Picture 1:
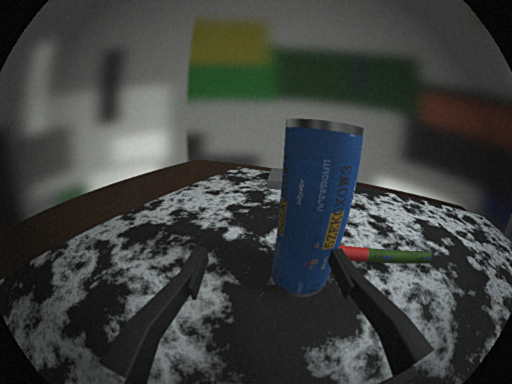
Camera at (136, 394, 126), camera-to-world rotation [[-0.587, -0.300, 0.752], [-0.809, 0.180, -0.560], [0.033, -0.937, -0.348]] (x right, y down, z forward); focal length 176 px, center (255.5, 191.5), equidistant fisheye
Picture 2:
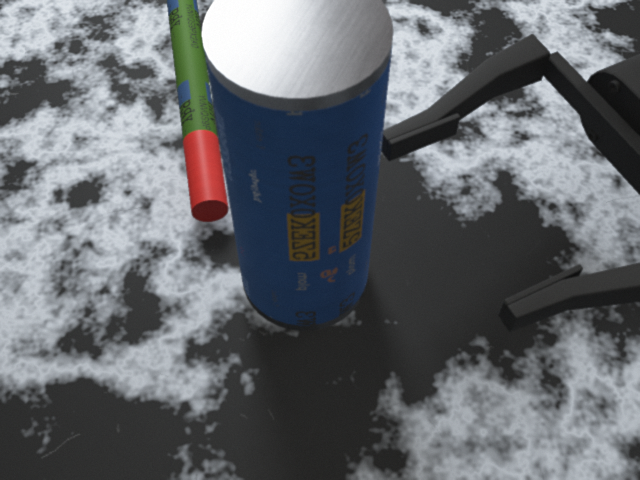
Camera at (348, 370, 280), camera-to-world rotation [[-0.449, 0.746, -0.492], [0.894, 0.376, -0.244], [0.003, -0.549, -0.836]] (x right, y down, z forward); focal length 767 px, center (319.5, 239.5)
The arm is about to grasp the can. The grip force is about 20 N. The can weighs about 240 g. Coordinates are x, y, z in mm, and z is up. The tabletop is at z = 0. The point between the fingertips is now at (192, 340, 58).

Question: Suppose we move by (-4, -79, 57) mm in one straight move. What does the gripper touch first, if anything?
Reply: The can
